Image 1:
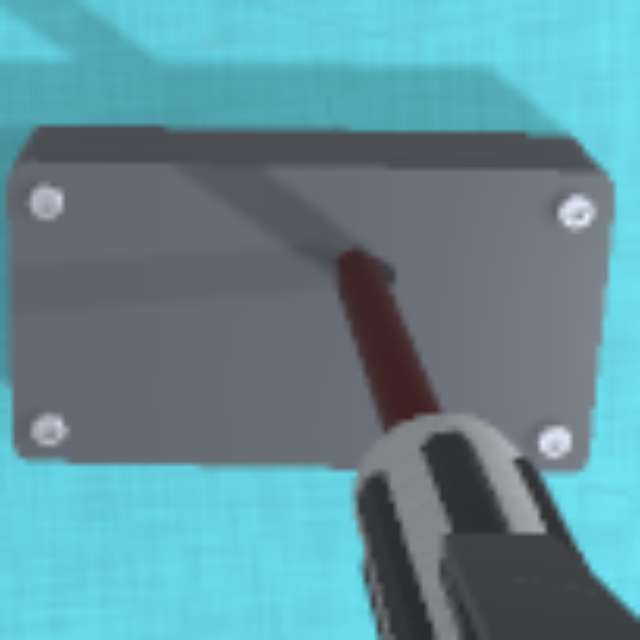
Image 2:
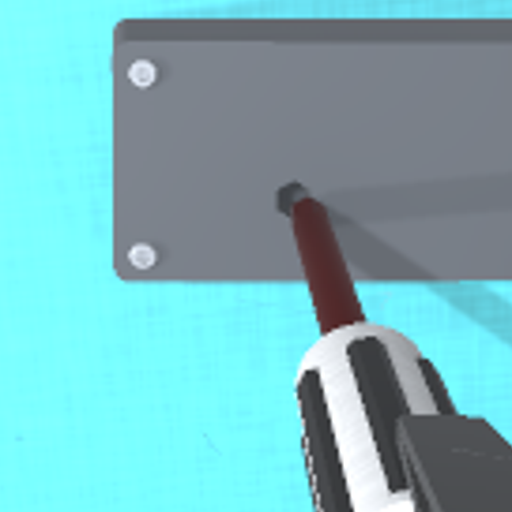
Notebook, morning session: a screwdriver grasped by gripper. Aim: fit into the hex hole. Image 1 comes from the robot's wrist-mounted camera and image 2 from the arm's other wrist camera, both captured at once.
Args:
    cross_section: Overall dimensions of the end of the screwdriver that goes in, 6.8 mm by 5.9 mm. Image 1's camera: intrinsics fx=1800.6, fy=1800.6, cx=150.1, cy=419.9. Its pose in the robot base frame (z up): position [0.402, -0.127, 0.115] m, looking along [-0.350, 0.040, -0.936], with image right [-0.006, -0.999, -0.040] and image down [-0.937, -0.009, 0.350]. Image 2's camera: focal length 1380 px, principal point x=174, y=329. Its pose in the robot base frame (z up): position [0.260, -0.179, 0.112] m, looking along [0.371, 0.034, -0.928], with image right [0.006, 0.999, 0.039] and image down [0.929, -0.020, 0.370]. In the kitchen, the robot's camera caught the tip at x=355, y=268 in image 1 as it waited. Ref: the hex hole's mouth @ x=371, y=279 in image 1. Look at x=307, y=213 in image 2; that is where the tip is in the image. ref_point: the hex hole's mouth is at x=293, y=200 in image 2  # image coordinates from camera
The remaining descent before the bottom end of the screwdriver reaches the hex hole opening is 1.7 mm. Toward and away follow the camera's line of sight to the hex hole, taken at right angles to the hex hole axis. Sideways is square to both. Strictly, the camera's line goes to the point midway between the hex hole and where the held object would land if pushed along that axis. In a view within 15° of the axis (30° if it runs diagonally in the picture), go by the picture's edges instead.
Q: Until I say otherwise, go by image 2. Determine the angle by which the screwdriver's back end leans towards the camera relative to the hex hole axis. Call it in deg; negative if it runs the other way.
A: 2
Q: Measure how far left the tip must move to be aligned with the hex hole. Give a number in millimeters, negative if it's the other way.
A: 1.3
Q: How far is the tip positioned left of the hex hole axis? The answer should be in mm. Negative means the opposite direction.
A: -1.3
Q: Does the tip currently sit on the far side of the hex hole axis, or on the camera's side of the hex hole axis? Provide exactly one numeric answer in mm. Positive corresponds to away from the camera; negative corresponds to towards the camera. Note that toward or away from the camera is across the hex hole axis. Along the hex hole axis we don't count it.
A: 2.9
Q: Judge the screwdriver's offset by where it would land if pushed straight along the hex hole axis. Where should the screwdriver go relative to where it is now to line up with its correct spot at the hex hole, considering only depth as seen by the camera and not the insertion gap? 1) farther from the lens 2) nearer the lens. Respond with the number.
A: 2
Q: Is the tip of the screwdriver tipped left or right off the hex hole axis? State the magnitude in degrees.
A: right, 2°
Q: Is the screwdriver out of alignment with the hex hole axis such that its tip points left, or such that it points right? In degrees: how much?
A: right, 2°
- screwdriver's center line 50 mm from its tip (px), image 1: x=401, y=391
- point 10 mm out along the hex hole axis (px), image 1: x=376, y=300
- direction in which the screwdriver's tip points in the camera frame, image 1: [0.00, -0.36, 0.93]
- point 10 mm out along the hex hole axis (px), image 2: x=300, y=215
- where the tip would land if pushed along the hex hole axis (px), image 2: x=306, y=210
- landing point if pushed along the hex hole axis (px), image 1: x=354, y=265
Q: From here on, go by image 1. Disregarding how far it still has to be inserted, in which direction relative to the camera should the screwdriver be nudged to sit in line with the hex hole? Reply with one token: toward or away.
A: away
